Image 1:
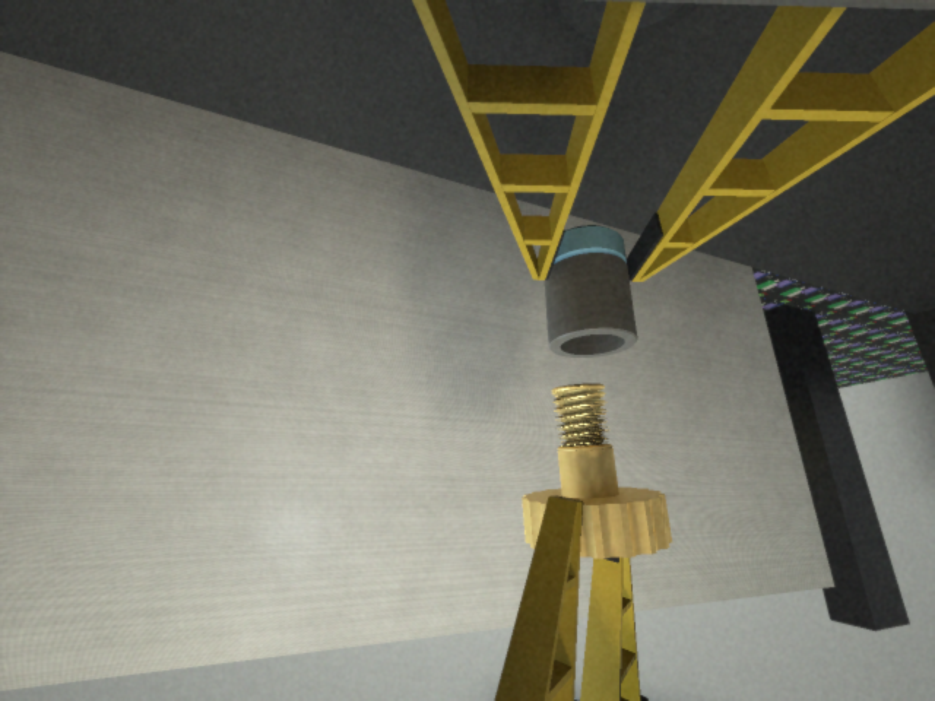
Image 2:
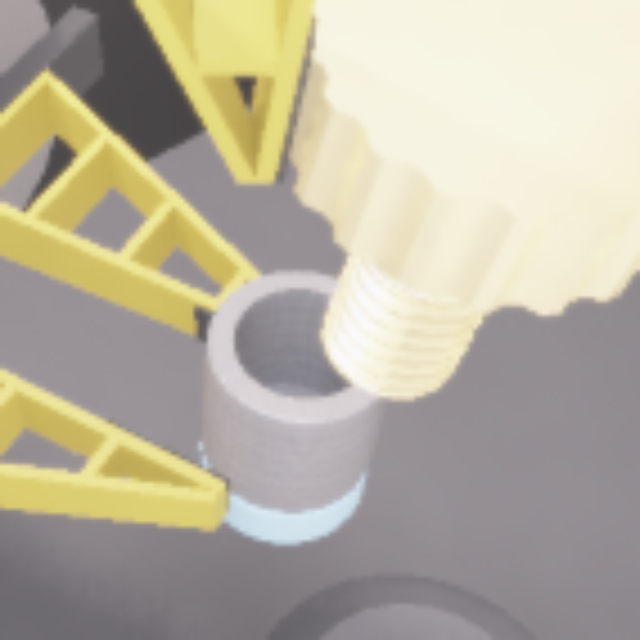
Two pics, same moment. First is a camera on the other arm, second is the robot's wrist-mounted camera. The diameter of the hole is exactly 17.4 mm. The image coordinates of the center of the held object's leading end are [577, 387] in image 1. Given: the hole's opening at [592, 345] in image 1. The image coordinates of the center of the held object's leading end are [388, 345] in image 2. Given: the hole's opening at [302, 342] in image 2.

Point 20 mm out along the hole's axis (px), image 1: [599, 416]
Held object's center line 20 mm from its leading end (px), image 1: [585, 456]
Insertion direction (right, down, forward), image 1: [0.00, -0.95, 0.32]
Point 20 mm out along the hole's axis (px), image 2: [319, 234]
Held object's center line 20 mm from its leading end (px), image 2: [441, 230]
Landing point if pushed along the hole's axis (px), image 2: [376, 391]
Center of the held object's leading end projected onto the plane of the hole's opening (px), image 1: [574, 357]
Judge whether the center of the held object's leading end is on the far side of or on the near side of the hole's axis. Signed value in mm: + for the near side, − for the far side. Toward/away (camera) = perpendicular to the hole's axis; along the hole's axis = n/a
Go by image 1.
-10
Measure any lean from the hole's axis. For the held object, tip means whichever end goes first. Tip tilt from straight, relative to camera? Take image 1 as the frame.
7° toward the camera.
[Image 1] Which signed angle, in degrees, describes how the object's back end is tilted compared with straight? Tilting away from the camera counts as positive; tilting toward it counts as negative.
+7°
